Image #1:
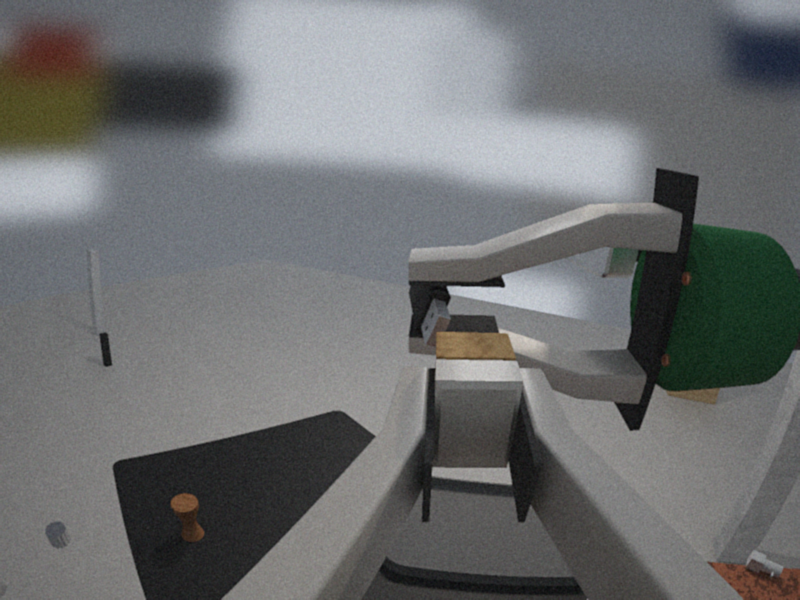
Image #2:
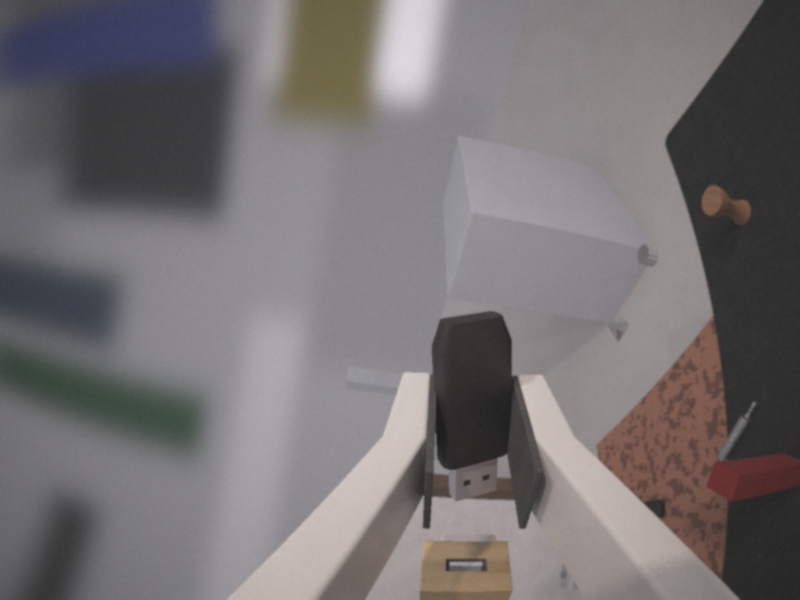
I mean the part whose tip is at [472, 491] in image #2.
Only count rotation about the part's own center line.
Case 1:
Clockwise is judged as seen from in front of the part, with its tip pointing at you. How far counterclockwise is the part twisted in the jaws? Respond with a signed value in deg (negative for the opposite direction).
-20
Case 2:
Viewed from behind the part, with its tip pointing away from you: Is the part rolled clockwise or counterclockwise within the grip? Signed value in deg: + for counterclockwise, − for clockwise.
20
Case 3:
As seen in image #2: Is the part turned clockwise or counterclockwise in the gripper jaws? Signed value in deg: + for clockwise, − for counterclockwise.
-20
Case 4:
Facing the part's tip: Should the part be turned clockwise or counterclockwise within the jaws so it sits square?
Counterclockwise
